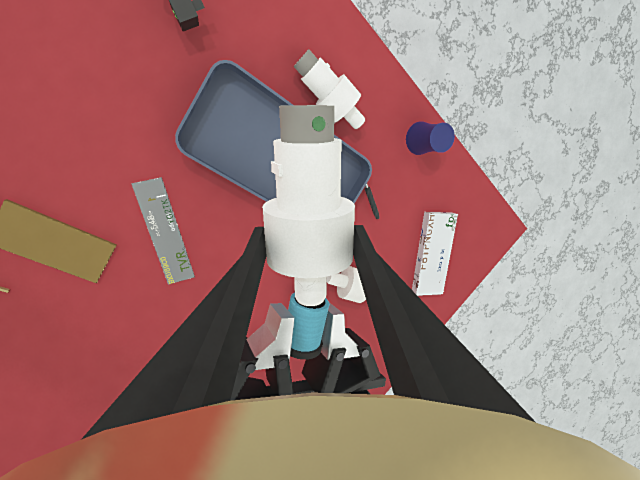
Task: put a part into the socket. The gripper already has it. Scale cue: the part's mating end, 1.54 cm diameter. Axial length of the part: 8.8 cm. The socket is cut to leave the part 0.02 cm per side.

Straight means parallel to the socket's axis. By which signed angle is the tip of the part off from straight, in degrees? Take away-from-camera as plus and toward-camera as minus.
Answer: +4.0°

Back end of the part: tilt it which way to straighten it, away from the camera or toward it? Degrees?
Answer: Away from the camera, 4.0°

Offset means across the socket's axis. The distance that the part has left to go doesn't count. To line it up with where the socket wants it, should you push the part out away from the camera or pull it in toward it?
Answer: Push out

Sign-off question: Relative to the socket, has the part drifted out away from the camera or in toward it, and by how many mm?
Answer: In toward the camera, 2 mm

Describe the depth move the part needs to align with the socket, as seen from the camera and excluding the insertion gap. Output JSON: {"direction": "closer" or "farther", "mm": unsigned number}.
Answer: {"direction": "farther", "mm": 2}

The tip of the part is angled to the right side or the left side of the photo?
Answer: It is angled to the right side.
